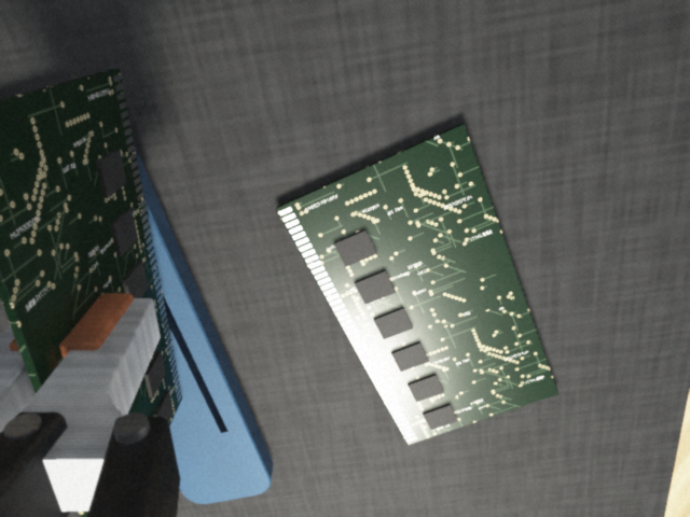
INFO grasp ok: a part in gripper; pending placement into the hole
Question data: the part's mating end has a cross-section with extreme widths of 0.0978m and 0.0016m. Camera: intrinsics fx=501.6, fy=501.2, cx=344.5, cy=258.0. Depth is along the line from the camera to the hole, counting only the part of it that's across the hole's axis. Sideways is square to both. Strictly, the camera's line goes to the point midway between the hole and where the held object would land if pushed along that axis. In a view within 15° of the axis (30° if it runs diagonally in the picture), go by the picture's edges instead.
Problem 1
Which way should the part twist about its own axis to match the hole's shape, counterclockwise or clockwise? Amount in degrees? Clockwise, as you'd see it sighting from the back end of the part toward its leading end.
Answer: counterclockwise, 14 degrees
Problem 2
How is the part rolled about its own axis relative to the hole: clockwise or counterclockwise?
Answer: clockwise
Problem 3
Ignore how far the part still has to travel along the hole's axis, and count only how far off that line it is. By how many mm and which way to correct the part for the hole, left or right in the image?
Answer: 10 mm right
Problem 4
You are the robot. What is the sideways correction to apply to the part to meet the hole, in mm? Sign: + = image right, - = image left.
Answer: +10 mm
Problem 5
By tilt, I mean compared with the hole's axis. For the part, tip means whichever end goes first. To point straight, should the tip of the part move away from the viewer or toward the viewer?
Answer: away
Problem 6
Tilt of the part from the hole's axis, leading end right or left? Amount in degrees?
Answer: right, 1 degree
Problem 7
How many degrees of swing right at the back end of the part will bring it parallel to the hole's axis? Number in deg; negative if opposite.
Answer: 1
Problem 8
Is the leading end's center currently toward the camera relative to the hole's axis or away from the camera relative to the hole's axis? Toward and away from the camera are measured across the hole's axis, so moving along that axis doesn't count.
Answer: toward
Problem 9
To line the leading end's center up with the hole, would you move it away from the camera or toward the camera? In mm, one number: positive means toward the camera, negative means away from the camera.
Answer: -13
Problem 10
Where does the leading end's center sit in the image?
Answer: [153, 260]
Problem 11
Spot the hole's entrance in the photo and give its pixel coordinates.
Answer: [165, 309]
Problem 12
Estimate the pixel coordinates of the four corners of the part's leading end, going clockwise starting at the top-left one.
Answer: [115, 80], [122, 80], [181, 391], [176, 391]
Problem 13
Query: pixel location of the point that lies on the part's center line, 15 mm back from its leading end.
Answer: [131, 288]
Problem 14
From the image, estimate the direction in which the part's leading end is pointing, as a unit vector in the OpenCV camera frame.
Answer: [0.02, -0.46, 0.89]
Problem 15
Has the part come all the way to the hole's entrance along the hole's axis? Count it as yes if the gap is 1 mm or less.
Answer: yes
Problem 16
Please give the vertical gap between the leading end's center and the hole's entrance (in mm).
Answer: 1 mm
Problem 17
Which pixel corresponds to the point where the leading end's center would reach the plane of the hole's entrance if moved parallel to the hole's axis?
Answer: [154, 259]
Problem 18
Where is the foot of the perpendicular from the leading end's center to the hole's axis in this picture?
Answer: [164, 310]
